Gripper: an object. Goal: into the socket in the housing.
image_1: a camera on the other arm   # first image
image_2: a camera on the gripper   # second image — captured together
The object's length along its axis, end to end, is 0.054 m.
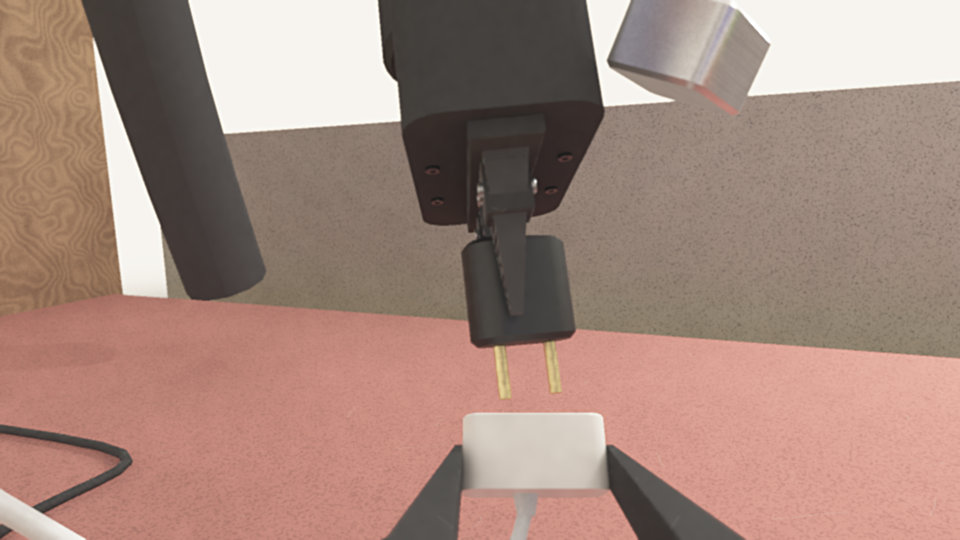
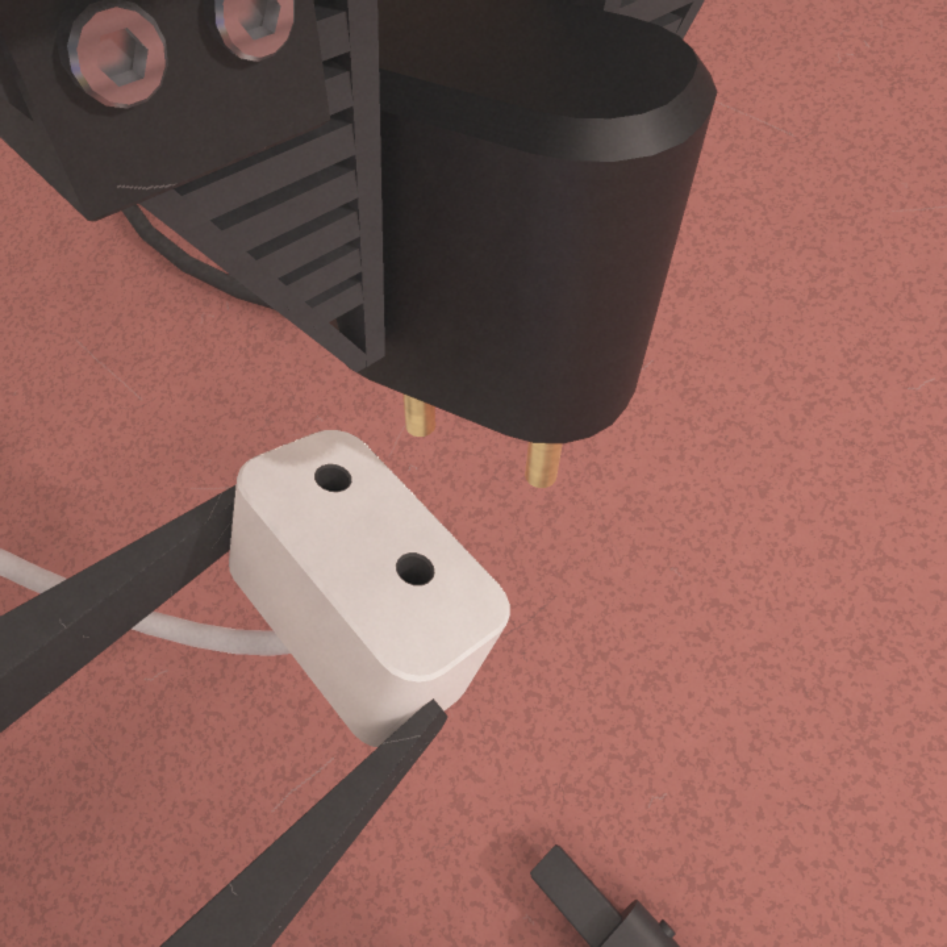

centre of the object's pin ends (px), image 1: (531, 396)
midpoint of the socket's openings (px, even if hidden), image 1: (523, 422)
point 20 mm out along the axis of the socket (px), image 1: (521, 360)
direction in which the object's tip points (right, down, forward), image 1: [0.11, 0.97, -0.19]
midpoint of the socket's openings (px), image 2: (373, 521)
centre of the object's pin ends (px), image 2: (479, 451)
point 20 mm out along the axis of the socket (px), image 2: (404, 423)
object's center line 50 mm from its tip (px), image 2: (490, 91)
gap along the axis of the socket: 11.8 mm
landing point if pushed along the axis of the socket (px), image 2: (456, 504)
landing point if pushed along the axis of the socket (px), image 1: (532, 431)

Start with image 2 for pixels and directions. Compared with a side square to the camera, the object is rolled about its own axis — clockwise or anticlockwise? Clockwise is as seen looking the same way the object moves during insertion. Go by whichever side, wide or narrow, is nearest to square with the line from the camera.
clockwise

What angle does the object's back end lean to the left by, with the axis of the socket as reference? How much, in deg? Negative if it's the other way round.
+14.0

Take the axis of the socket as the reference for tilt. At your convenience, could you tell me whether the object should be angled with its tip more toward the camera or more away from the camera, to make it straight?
Toward

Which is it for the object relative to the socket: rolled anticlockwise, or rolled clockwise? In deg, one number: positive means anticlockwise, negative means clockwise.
+19.4

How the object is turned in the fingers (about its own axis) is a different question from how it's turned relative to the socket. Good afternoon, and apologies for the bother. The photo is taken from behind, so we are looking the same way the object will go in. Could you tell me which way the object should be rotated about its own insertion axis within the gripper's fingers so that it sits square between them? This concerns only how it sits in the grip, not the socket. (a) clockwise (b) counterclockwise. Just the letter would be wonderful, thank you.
a

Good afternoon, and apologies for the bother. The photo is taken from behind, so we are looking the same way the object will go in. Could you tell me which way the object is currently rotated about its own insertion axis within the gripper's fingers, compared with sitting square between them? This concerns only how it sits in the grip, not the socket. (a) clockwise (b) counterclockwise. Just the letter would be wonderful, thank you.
b

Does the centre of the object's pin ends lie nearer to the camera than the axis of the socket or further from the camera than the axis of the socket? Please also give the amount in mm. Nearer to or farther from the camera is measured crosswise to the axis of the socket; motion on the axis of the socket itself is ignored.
further, 9.0 mm

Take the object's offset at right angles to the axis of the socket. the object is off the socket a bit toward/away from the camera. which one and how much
away, 9.0 mm

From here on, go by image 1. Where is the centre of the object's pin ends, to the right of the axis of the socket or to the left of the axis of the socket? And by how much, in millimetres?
right, 2.8 mm

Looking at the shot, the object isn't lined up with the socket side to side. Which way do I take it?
Left

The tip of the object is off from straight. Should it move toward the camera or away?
toward

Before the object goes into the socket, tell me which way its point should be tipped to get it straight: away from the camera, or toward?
Toward
